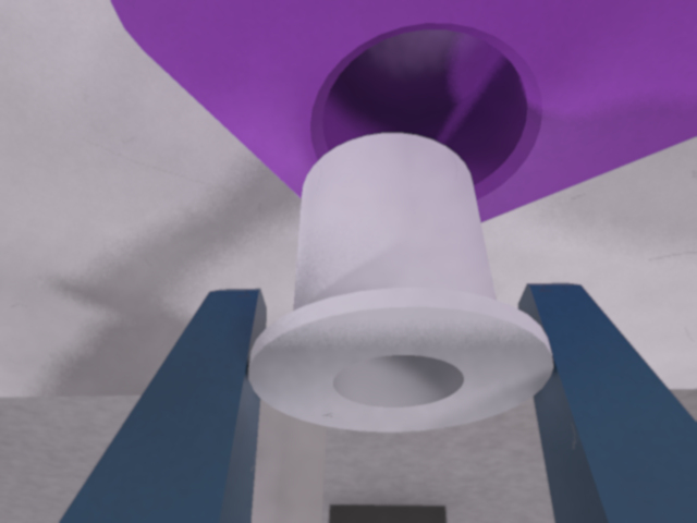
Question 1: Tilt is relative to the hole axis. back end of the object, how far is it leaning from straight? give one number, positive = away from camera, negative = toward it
+2°
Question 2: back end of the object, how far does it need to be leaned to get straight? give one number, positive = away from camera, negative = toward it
-2°
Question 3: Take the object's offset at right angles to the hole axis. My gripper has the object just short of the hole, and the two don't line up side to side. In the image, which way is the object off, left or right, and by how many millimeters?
Left, 6 mm
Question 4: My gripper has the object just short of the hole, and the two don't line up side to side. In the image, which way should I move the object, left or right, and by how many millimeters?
Right, 6 mm
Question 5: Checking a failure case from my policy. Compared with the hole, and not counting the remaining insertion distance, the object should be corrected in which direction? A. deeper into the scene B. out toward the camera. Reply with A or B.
B
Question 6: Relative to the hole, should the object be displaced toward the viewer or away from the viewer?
Toward the viewer
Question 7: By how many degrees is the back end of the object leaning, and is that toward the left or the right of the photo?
2°, toward the right.
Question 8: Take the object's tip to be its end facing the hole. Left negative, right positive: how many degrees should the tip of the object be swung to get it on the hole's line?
2°
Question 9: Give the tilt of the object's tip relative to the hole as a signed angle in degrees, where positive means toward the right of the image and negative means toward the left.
-2°
